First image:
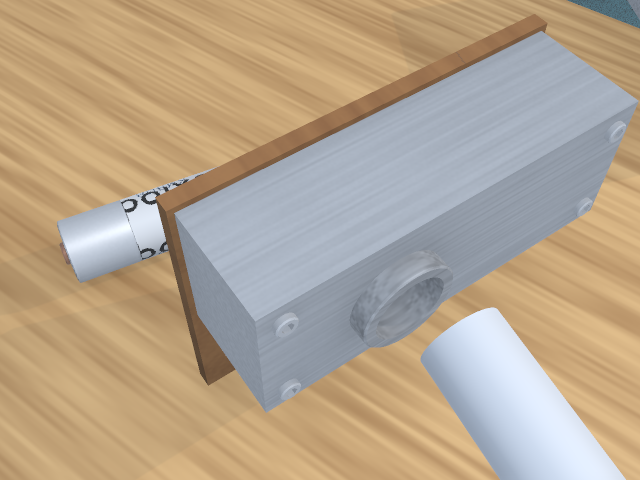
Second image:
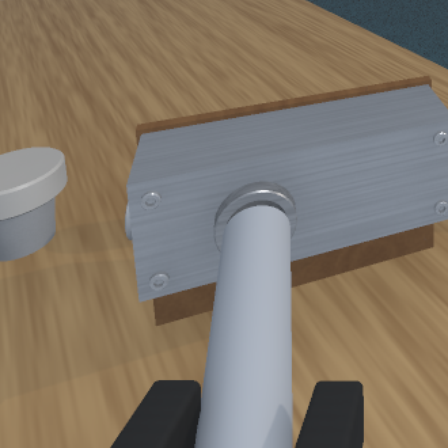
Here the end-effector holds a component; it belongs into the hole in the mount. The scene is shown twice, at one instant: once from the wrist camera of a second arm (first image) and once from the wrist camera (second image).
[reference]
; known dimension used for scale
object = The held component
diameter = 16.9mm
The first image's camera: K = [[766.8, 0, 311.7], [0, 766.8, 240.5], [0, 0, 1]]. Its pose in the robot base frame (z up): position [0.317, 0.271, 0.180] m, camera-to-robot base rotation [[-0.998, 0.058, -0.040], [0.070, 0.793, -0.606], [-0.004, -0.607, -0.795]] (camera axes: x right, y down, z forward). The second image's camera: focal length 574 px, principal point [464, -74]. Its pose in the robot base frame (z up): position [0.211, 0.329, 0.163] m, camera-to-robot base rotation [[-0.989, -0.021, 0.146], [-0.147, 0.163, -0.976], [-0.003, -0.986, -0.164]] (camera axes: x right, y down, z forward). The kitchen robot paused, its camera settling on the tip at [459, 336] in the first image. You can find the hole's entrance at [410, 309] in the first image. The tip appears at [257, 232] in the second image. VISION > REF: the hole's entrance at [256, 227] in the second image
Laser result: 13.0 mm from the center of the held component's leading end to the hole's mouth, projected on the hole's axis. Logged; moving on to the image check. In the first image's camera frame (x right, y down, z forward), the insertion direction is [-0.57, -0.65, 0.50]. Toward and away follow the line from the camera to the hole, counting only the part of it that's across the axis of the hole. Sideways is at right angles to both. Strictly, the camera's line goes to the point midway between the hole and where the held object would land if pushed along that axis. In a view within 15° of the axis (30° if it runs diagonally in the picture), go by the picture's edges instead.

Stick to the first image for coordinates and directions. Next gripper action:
Swing the component's back end 7° to the right and 3° nearer to the camera, pivoting on its tip. Shift the component 3.4 mm to the left and 6.8 mm further from the camera. Then push it straight in.
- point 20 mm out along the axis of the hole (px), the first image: [478, 384]
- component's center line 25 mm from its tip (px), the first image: [544, 456]
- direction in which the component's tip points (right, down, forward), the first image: [-0.49, -0.75, 0.45]
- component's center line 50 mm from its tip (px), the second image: [245, 434]
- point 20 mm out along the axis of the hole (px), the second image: [260, 277]
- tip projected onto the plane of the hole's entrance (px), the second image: [255, 203]
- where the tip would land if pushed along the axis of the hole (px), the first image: [414, 287]
